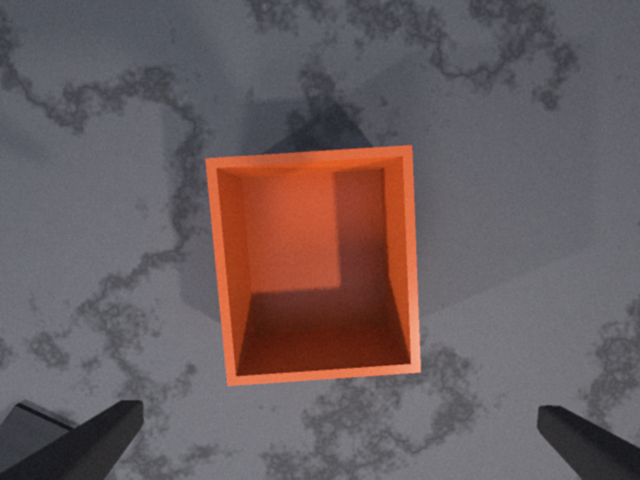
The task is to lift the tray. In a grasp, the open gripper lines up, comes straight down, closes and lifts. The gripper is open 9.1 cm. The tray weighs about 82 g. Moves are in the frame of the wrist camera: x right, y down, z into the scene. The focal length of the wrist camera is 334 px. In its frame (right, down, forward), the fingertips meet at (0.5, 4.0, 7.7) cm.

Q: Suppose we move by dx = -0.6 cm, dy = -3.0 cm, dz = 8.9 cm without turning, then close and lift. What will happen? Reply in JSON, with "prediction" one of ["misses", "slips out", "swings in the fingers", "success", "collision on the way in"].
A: {"prediction": "success"}

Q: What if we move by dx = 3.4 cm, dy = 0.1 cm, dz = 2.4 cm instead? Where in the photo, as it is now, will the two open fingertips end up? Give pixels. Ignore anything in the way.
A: (300, 374) and (598, 378)

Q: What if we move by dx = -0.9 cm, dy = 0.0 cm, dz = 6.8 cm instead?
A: (206, 331) and (416, 335)

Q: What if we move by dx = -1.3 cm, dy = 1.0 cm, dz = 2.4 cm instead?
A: (142, 403) and (443, 407)
